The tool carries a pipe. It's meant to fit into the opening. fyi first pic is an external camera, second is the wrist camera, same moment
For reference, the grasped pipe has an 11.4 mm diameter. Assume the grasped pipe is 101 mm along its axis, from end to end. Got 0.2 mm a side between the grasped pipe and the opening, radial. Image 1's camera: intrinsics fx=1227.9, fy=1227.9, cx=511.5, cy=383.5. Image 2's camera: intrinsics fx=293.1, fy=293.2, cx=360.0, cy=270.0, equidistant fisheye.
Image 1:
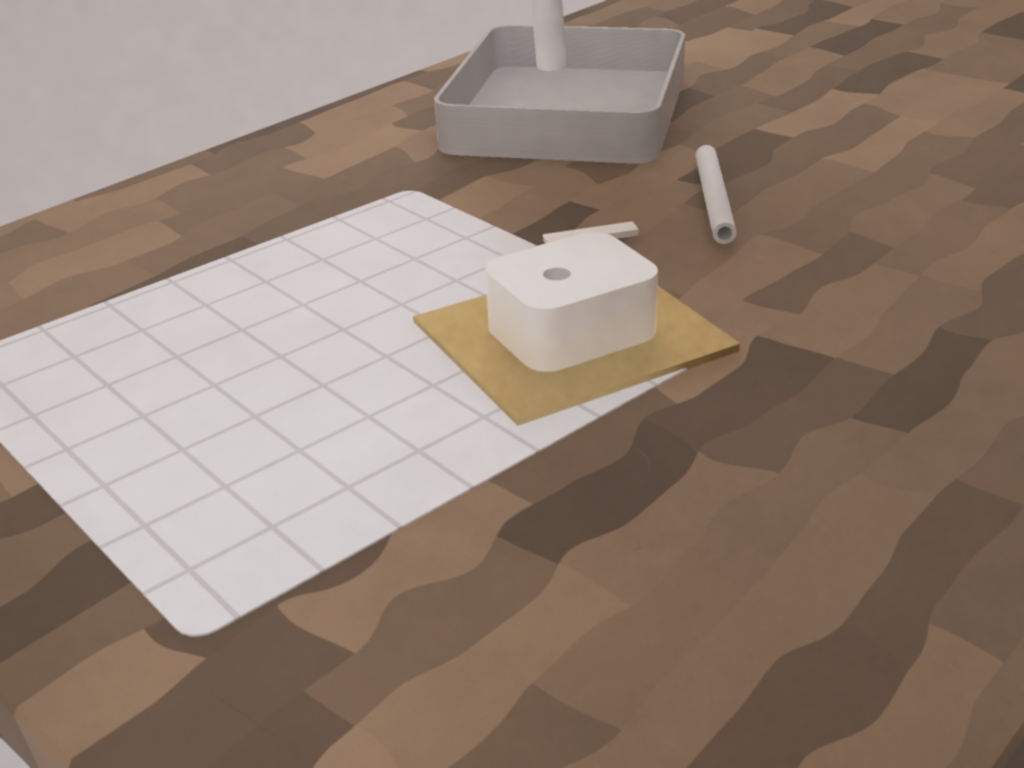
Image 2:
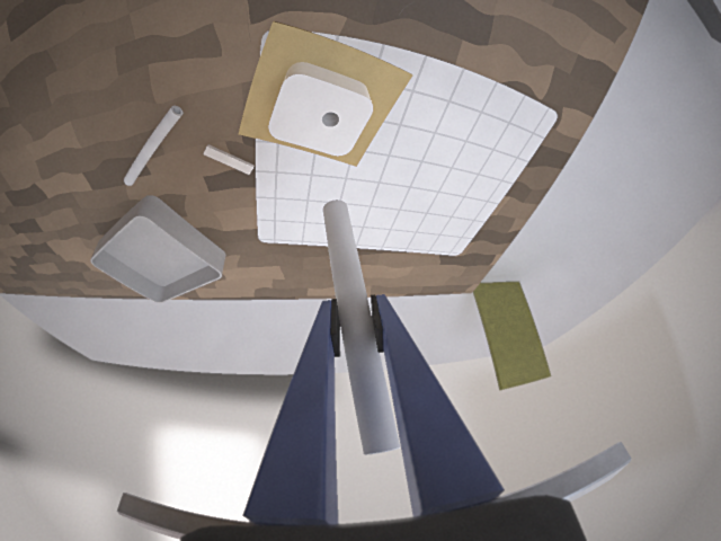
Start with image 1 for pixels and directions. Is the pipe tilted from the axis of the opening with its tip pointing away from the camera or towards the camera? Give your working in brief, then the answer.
Tip at (551, 64)
20 mm back along its center line: (547, 13)
If it were straight, that would be at (550, 12)
The difference has a component of 1.0 px towards the camera
At about 0.77 px/mm, that's 1.0 / 0.77 = 1.3 mm
Its rear end leans asin(1.3 / 20) = 4° that way, so its tip points away from the camera
Answer: Away
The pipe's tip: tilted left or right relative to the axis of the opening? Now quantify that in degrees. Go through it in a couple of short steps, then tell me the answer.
Tip at (551, 64)
20 mm back along its center line: (547, 13)
If it were straight, that would be at (550, 12)
The difference has a component of 3.0 px left
At about 2.7 px/mm, that's 3.0 / 2.7 = 1.1 mm
Its rear end leans asin(1.1 / 20) = 3° that way, so its tip points right
Answer: 3° right
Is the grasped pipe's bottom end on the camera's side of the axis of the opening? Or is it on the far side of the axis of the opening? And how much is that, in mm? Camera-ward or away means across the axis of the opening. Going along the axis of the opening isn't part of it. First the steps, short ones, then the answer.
Image 1: tip at (551, 64), opening at (556, 273)
Image 2: tip at (335, 208), opening at (330, 119)
Let g be the gap along the axis, d the offset away from image 1's camera, and s the offset to the right in image 1
s ≈ 0.1 mm
In image 1 it looks 79.2 mm out along the axis: 0.89 g + 0.46 d = 79.2
In image 2 it looks 0.1 mm across the axis (right is positive): -0.81 d - 0.58 s = 0.1
Solving: g = 89.1 mm, d = -0.2 mm
Answer: 0.2 mm to the camera's side
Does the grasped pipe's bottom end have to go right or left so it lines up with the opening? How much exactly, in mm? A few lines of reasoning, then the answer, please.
Tip at (551, 64), opening at (556, 273)
Gap along the axis ≈ 89.4 mm
Pushed straight in, it lands at (556, 274)
Its miss has a component of 0.1 px right
Scale that way ≈ 2.39 px/mm
Offset = 0.1 / 2.39 = 0.0 mm
Answer: 0.0 mm
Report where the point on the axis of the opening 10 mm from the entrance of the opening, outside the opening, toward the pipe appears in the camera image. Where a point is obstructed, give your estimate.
(556, 252)
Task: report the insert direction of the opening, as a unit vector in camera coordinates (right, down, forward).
[0.04, 0.84, 0.54]
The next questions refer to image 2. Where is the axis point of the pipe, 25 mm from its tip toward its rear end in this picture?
(343, 252)
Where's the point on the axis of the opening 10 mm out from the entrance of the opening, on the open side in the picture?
(330, 126)
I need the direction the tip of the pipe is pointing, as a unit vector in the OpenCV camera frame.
[-0.18, -0.83, 0.53]
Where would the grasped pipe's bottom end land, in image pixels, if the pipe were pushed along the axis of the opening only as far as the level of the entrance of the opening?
(330, 119)
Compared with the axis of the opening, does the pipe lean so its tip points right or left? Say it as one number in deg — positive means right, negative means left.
-5
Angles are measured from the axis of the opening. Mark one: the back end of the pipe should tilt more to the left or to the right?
left
